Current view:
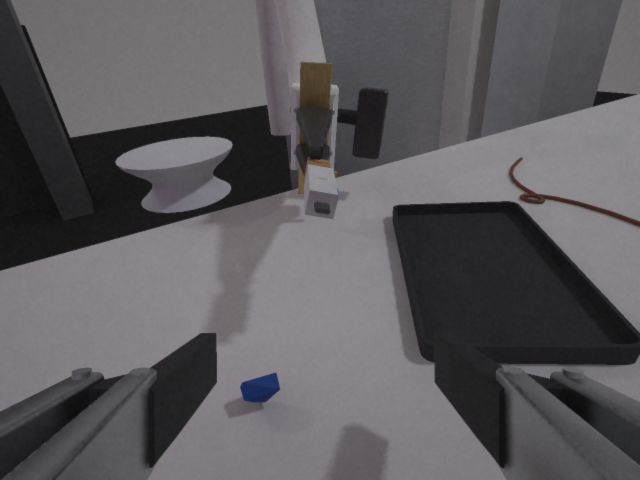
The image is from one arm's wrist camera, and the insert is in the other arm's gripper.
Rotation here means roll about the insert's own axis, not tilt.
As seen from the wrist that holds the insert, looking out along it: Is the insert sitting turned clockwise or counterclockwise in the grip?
counterclockwise
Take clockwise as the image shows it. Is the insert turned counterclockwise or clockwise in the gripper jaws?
clockwise
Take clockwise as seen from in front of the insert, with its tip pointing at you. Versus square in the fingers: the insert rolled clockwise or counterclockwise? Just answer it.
clockwise
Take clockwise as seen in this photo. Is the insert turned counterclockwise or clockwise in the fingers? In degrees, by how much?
clockwise, 9°
